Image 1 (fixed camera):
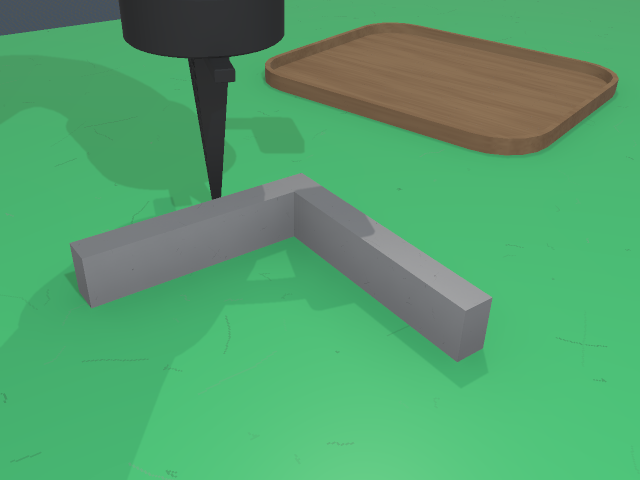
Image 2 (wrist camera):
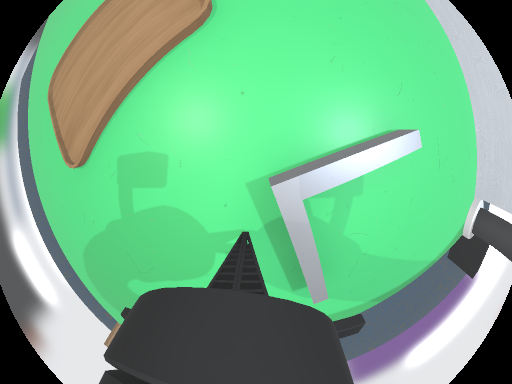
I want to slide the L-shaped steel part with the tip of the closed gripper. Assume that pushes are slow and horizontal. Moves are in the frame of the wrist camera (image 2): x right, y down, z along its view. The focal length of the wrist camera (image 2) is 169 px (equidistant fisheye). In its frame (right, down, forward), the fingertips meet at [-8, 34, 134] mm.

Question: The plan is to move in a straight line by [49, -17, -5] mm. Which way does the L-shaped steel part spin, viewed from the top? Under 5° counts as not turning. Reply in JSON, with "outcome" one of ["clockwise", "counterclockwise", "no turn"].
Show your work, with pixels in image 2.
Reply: The push goes from [245, 233] to [308, 213].
In image 2, it goes mostly right.
The center of mass is at [335, 206]. Projected to the push's height, it's at [331, 202].
The push's line passes through the center of mass.
Pushing right, through the center of mass, slides it with almost no turn.
Answer: {"outcome": "no turn"}
